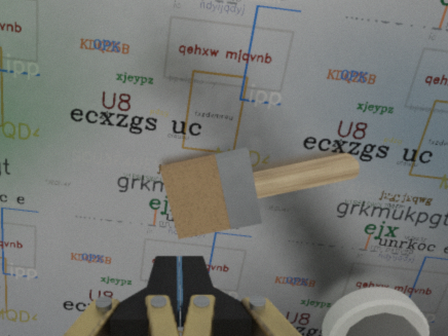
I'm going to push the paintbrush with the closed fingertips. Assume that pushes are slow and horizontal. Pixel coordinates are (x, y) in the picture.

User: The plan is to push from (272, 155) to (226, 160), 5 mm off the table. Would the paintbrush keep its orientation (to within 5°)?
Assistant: No
